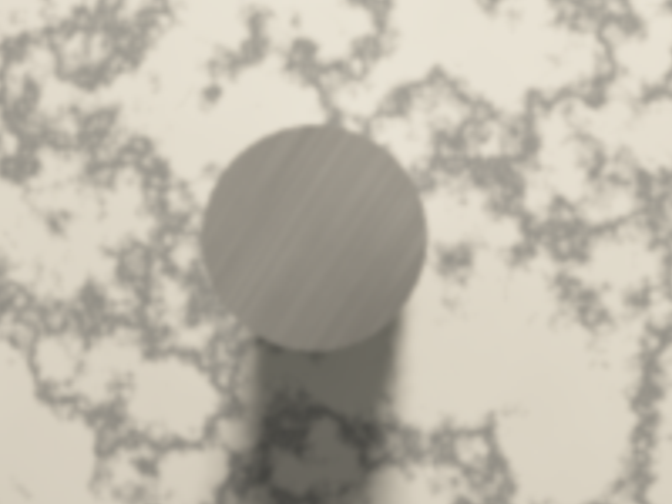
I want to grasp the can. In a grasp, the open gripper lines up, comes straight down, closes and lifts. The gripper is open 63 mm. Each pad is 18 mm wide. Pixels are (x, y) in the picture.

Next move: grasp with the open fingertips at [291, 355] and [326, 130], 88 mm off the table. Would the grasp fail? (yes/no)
no
